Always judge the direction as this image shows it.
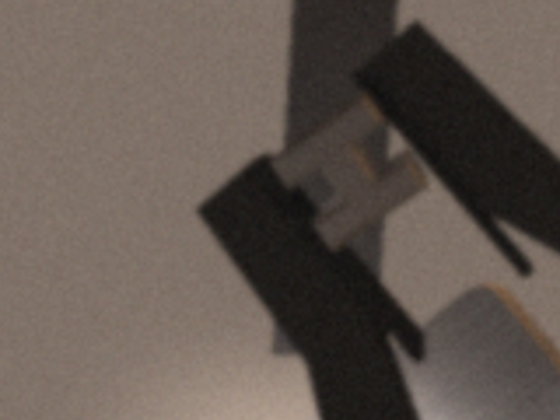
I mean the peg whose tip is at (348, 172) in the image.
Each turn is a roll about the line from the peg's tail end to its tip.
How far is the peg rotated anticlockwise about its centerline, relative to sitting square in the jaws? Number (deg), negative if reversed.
-5
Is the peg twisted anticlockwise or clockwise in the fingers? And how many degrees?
Clockwise, 5°
